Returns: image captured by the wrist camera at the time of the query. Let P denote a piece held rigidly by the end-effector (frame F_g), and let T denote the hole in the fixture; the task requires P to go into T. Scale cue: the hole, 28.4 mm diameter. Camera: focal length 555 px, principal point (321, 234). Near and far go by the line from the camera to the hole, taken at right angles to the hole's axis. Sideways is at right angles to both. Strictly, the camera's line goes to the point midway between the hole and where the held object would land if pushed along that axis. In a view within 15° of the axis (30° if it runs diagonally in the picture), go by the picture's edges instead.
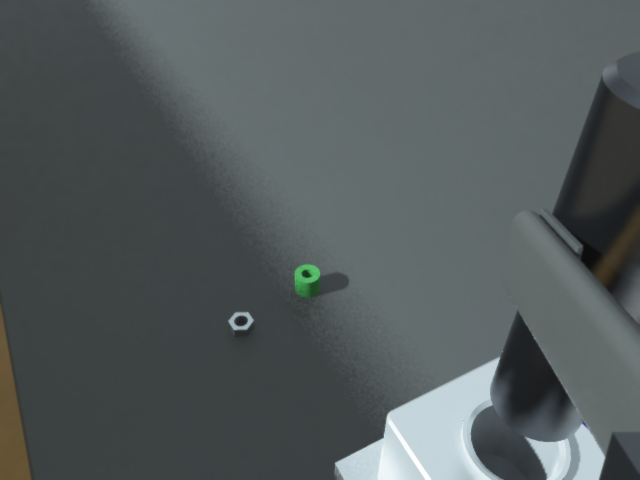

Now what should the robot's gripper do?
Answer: It's lined up and straight, so slide it straight in.

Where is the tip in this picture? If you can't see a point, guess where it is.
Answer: (534, 403)

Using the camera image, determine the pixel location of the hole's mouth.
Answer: (515, 439)

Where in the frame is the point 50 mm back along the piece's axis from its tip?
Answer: (588, 289)

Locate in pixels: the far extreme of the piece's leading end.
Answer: (546, 376)

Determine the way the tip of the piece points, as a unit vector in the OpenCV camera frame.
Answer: [0.00, 0.74, 0.67]

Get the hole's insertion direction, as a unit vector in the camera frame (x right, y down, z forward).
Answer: [0.00, 0.74, 0.67]

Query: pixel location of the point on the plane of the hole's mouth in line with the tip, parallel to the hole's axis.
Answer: (516, 441)

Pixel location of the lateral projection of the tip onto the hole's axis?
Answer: (533, 401)
